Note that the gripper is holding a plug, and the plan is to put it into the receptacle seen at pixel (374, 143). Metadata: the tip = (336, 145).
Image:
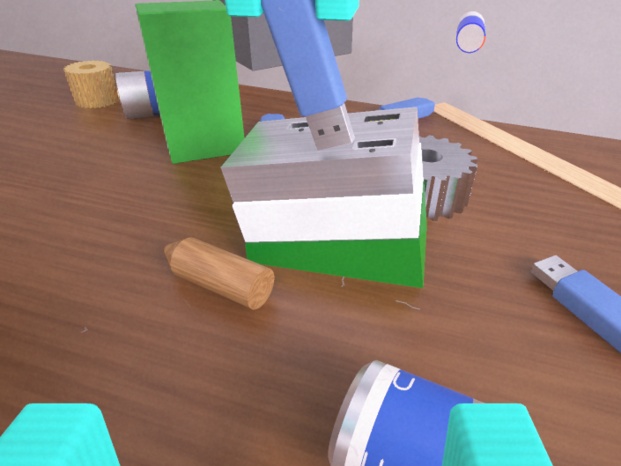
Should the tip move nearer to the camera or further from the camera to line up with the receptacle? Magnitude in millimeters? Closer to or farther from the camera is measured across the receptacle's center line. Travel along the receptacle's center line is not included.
Further, 2 mm
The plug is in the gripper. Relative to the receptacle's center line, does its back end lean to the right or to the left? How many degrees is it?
Left, 8 degrees
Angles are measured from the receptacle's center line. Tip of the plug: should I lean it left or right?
Left.
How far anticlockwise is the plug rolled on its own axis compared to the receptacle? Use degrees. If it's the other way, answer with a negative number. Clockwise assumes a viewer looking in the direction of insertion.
-2
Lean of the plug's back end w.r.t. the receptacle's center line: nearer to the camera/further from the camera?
Further
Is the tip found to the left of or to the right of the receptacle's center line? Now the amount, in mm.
Left, 12 mm
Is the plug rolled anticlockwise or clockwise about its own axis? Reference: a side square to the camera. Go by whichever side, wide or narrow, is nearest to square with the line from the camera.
Clockwise
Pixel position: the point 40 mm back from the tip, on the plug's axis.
(291, 9)
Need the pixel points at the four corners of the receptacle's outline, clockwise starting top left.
(357, 142), (393, 139), (392, 145), (354, 148)
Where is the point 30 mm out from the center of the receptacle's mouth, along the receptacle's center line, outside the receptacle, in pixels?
(361, 45)
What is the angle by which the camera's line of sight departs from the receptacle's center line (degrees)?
66 degrees
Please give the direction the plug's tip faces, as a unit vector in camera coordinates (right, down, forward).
[0.30, 0.83, 0.47]
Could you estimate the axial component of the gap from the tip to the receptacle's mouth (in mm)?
3 mm
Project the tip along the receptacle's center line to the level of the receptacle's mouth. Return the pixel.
(337, 152)
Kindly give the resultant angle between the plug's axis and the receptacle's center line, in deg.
11 degrees
